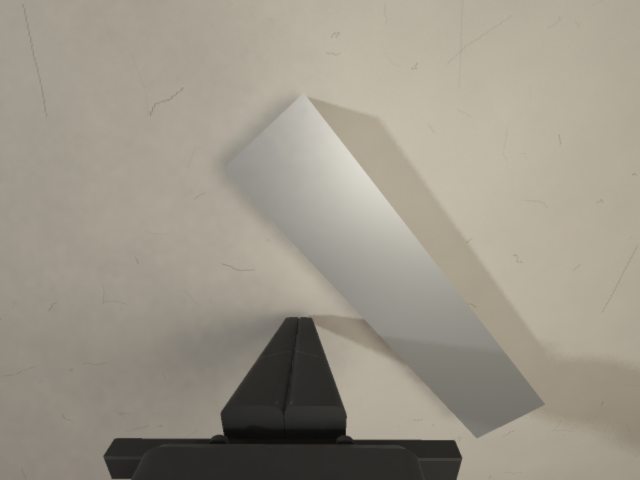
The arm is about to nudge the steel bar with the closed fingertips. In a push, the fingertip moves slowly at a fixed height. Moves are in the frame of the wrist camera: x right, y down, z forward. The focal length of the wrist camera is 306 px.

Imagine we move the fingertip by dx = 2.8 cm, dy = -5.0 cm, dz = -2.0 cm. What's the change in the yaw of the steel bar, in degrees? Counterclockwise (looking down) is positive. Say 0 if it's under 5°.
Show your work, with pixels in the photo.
The push goes from [299, 320] to [361, 214].
In the photo, it goes mostly up.
The center of mass is at [405, 294].
The push's line passes left of the center of mass.
Pushing up, left of the center of mass, turns it clockwise.
Answer: -21
